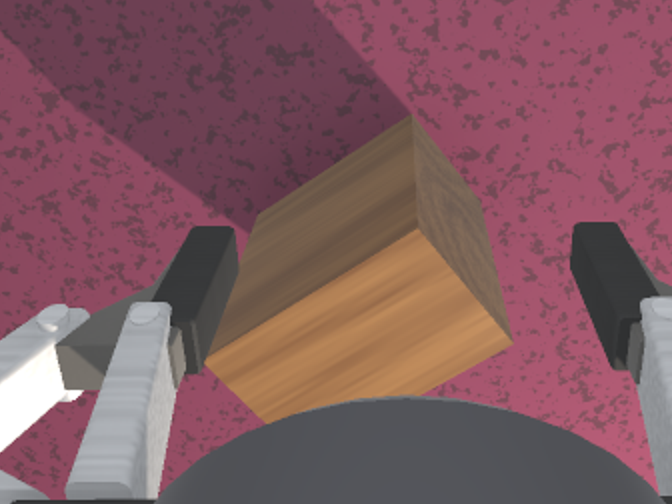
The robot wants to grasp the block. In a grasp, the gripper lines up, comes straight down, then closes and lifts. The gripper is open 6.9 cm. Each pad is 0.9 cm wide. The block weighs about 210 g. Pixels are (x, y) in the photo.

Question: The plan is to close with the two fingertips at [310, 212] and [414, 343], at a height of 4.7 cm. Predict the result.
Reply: It's held firmly, and lifts cleanly.
